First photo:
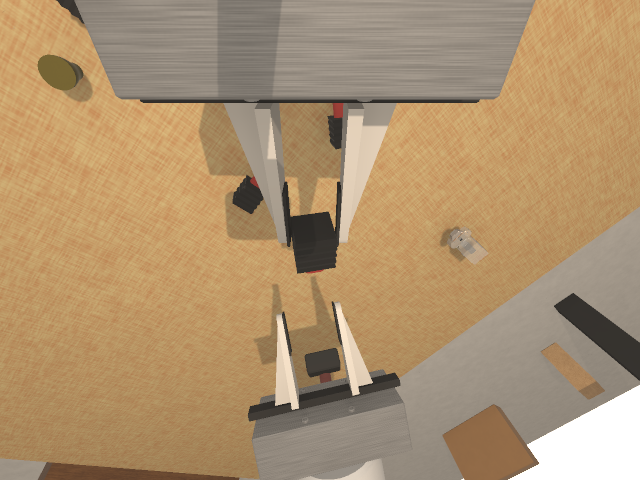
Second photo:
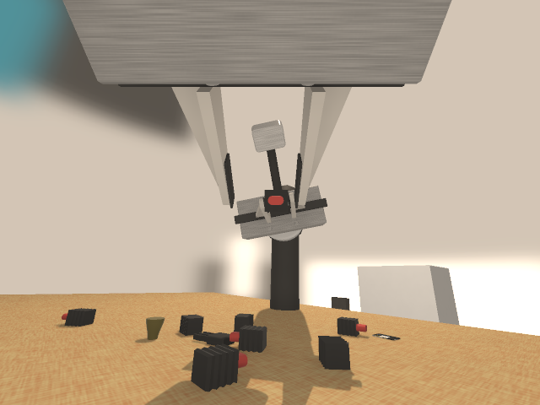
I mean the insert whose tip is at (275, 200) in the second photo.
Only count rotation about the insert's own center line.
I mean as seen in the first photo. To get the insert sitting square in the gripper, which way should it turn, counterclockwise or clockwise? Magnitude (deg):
clockwise, 10.9°
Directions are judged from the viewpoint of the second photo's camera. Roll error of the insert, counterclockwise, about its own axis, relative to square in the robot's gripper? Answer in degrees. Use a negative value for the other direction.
-10.9
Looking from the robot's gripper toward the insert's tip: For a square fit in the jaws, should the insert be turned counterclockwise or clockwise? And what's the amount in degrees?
clockwise, 10.9°
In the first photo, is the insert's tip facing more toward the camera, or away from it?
away
